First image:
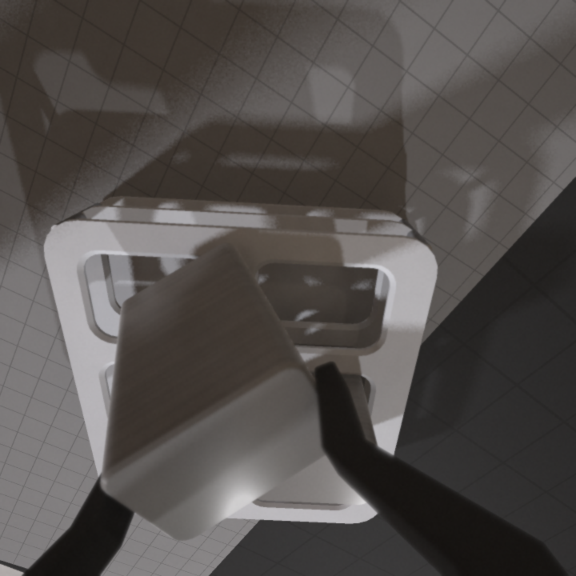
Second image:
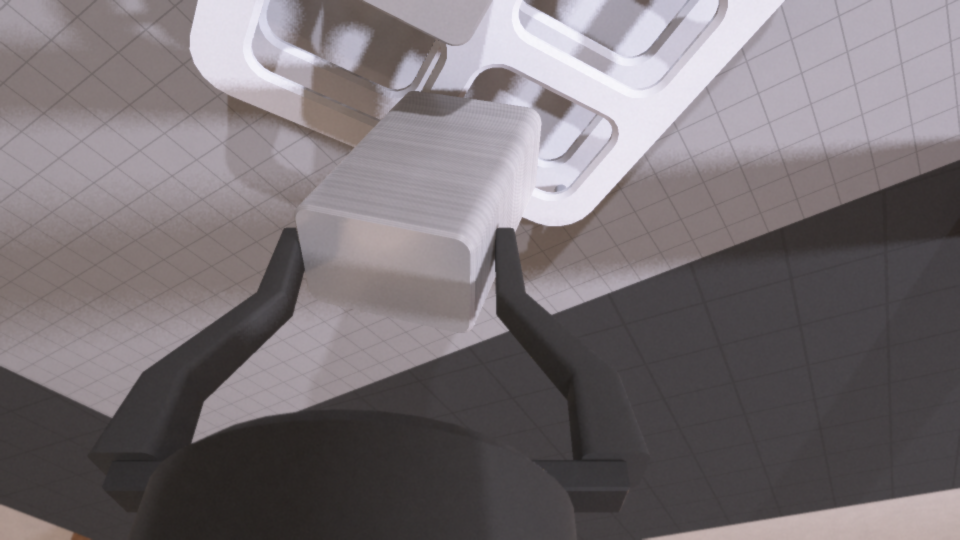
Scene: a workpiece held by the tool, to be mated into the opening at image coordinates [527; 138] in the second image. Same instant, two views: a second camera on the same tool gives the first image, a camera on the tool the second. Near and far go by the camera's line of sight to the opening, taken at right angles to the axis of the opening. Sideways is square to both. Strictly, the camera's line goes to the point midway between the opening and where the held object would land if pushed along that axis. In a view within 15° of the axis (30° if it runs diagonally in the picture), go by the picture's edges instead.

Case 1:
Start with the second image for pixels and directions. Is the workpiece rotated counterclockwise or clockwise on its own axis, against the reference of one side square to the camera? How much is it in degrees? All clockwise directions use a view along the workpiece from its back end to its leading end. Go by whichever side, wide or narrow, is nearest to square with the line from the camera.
29° counterclockwise
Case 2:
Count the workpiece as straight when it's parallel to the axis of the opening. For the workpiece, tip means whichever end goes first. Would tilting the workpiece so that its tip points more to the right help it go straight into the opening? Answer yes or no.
no
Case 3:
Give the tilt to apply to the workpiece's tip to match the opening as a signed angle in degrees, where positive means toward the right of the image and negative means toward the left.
-16°
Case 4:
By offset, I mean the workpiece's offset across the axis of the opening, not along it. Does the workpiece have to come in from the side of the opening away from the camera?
No
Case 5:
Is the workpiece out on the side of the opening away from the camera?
No
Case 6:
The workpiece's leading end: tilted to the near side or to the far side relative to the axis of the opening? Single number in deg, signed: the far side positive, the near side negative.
10
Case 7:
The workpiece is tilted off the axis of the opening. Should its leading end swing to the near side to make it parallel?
Yes
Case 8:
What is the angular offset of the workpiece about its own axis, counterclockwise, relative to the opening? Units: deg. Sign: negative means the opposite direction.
29
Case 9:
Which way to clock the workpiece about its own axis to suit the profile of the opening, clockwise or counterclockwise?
Clockwise
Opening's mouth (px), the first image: (154, 302)
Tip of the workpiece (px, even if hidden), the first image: (197, 303)
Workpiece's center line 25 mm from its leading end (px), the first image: (205, 339)
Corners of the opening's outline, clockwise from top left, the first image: (78, 254), (219, 261), (222, 345), (95, 339)
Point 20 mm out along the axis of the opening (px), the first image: (135, 329)
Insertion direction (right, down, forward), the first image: [0.01, -0.44, 0.90]
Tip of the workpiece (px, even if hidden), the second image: (470, 142)
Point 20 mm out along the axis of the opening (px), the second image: (530, 175)
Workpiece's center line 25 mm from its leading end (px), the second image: (446, 179)
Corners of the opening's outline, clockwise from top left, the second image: (487, 61), (622, 129), (559, 202), (434, 148)
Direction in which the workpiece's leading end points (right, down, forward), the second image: [0.29, -0.59, 0.75]
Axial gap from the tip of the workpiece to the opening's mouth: 8.4 mm
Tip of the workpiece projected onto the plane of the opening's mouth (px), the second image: (471, 127)
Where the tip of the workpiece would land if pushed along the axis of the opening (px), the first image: (201, 293)
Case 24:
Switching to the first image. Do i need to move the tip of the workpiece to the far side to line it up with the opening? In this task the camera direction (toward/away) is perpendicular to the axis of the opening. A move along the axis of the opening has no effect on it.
Yes
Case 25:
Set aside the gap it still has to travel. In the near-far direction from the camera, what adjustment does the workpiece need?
Move it farther from the camera.
